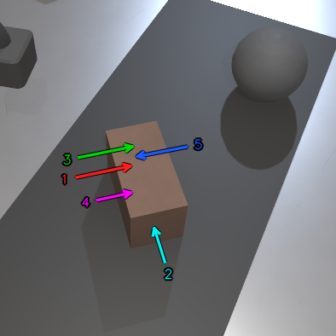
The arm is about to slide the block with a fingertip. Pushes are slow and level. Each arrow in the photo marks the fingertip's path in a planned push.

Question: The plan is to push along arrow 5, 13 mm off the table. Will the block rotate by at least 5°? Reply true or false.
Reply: true
